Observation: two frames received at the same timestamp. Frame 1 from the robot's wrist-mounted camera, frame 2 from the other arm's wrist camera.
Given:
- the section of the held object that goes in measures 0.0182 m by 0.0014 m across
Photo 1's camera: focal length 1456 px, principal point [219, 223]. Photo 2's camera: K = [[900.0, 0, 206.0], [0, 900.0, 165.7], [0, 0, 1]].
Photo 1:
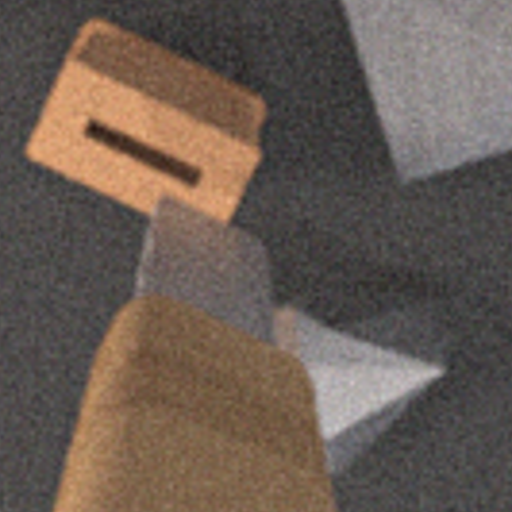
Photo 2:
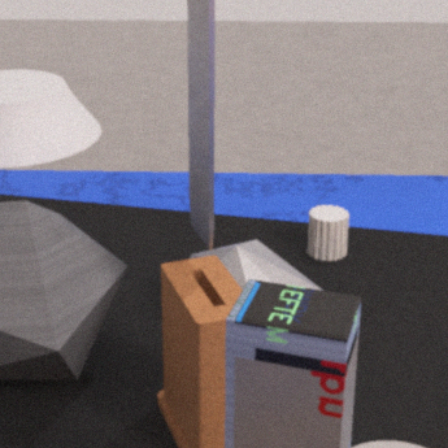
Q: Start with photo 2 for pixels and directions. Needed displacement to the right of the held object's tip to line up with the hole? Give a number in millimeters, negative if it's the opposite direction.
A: +2
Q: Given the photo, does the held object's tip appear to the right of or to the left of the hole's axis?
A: left
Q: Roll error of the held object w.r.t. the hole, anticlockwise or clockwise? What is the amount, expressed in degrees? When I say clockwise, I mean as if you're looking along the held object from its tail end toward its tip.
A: clockwise, 1 degree
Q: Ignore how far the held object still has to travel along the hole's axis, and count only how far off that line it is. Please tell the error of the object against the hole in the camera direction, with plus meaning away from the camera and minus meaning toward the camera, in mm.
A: +14 mm
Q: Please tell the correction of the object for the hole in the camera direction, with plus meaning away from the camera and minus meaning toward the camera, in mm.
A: -14 mm
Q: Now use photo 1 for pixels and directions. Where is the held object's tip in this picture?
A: [211, 217]
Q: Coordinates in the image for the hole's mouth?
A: [143, 153]
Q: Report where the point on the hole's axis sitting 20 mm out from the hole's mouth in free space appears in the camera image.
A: [135, 179]
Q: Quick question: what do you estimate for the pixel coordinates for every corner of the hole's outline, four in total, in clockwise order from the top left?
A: [90, 116], [205, 171], [195, 189], [81, 135]
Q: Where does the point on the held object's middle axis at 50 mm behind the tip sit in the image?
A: [207, 313]
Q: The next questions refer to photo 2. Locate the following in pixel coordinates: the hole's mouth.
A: [207, 287]
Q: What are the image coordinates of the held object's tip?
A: [201, 236]
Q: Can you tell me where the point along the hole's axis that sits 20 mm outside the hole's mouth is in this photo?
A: [207, 220]
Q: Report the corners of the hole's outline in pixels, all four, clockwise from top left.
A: [189, 271], [201, 269], [226, 304], [214, 306]
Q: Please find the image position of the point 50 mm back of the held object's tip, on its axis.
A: [200, 64]
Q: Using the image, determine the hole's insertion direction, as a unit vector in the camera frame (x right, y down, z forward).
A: [0.00, 0.93, 0.38]
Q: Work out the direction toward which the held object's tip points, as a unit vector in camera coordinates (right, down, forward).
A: [0.00, 0.93, 0.38]
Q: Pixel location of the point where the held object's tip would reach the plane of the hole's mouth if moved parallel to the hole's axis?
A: [201, 263]
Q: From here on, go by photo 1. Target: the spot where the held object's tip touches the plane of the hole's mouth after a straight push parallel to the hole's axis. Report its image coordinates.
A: [211, 205]
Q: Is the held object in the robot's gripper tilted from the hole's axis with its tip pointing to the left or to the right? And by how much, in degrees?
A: 0 degrees
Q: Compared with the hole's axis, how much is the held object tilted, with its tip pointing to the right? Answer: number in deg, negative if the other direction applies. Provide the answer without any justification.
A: 0
